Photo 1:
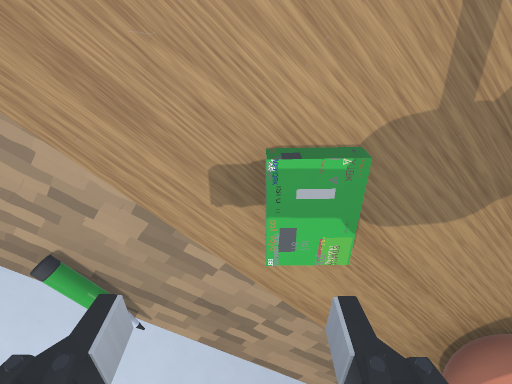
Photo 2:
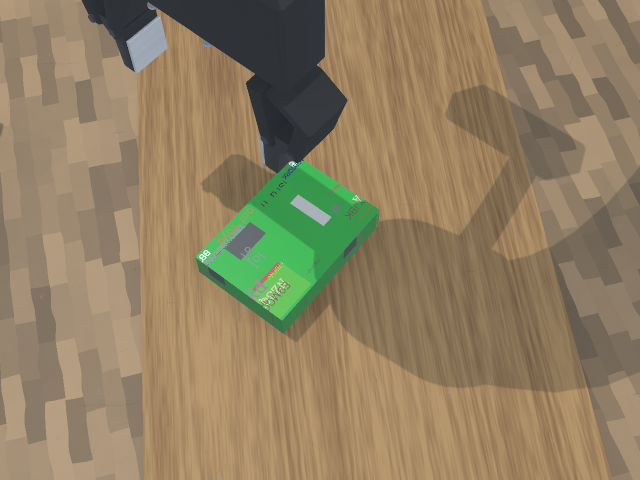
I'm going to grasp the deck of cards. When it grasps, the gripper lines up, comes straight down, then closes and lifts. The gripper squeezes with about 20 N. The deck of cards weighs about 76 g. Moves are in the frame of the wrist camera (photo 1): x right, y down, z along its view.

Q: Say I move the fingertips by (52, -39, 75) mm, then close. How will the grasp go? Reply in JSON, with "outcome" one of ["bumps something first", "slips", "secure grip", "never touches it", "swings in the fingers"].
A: {"outcome": "secure grip"}

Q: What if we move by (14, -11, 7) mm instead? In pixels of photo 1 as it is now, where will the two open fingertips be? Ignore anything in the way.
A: (165, 281) and (354, 282)

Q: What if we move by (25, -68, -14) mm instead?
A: (175, 149) and (402, 152)
